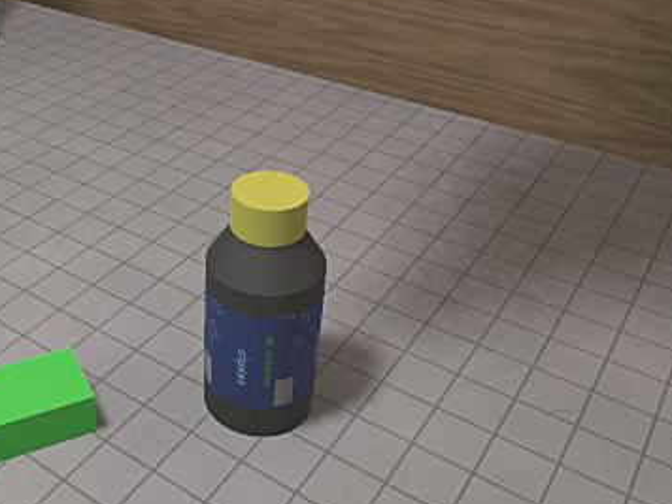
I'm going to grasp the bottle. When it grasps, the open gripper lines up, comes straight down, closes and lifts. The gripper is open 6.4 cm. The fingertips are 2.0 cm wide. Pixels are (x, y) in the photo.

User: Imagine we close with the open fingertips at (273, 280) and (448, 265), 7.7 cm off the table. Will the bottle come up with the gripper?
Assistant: No.
